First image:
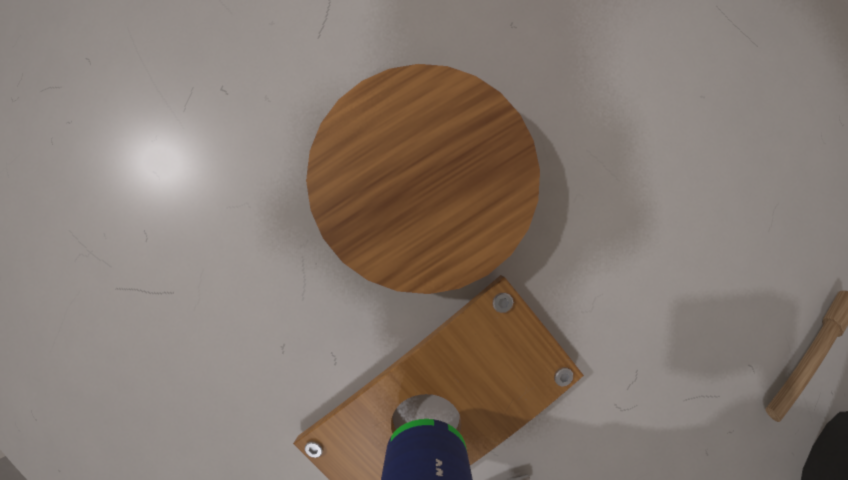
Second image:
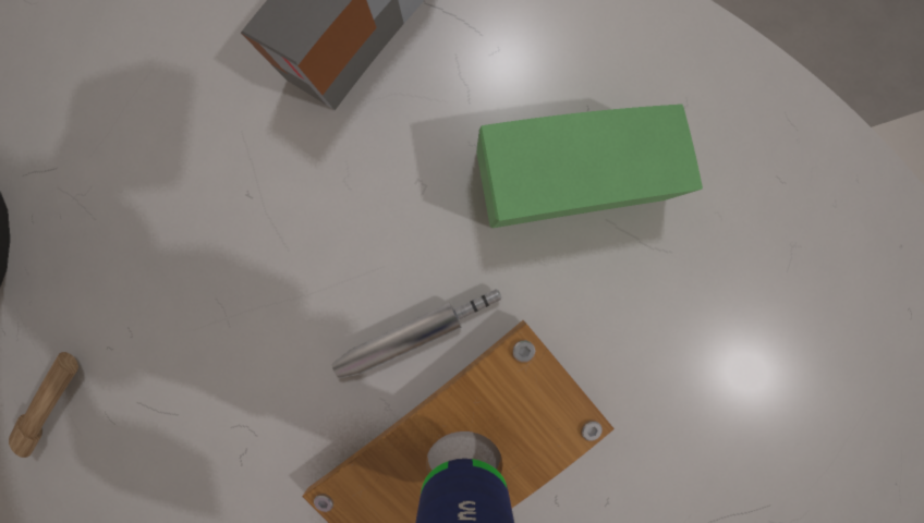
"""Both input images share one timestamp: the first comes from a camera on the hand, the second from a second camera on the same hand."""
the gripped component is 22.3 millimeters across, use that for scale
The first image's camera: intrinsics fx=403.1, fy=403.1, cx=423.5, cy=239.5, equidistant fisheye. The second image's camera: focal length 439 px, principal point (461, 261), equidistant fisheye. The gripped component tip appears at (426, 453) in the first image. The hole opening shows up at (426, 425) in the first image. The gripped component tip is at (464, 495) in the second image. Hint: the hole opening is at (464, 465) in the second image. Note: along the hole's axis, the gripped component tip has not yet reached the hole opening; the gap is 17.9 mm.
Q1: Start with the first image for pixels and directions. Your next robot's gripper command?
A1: It's lined up and straight, so push it straight in.
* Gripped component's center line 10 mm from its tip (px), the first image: (426, 472)
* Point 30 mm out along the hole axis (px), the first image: (426, 476)
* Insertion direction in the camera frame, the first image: [0.00, 0.00, 1.00]
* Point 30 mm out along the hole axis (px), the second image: (465, 521)
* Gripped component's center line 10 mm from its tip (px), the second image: (464, 516)
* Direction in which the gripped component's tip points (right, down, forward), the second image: [0.00, 0.00, 1.00]
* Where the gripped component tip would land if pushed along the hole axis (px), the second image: (464, 465)
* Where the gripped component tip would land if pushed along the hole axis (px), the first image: (426, 425)
